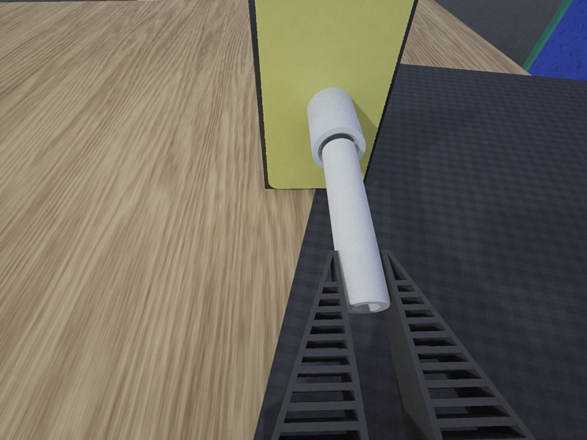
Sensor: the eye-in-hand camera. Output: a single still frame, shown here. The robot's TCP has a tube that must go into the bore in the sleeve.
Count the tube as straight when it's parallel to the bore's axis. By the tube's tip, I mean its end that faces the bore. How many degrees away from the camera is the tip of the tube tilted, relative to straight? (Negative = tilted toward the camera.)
-6.2°

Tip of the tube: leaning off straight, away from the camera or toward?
Toward

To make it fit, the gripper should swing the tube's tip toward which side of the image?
Left

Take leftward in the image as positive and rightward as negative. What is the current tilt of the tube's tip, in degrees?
-1.5°
